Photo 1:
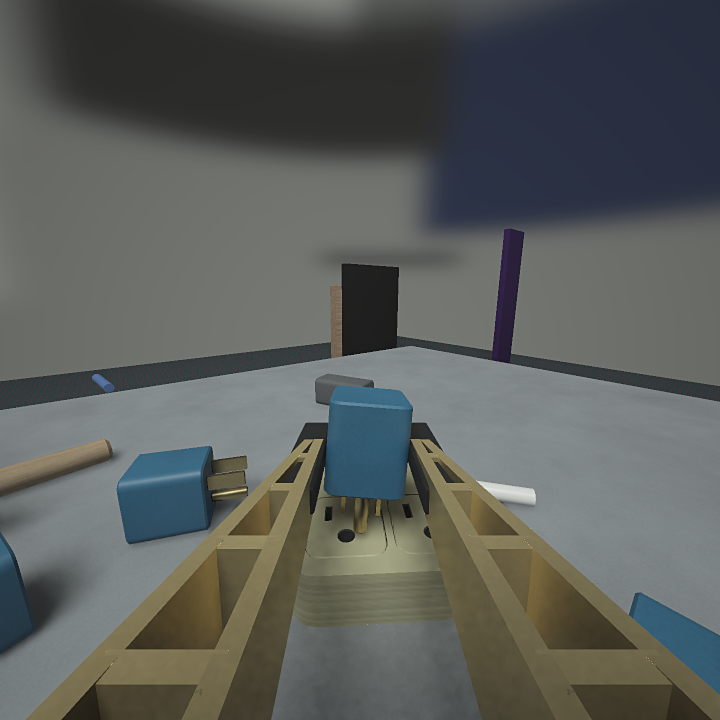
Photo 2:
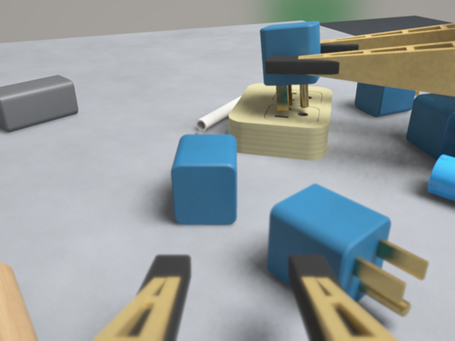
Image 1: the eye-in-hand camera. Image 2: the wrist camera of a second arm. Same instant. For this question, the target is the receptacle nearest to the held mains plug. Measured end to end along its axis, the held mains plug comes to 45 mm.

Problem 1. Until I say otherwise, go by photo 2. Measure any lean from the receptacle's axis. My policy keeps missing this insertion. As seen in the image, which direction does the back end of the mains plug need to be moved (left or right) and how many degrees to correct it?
Right, 7 degrees

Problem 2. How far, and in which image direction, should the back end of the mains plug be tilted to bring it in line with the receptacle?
7° to the right

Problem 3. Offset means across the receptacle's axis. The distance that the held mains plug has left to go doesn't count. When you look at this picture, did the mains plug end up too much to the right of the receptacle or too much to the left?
right

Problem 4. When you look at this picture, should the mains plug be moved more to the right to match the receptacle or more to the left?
left

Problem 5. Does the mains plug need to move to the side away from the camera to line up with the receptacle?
No

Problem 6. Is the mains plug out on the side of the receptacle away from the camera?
Yes

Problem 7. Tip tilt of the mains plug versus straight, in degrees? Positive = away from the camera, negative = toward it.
-5°

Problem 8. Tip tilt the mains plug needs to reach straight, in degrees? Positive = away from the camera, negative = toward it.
+5°

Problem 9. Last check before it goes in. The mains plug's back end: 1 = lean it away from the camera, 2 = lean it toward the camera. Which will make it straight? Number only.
2
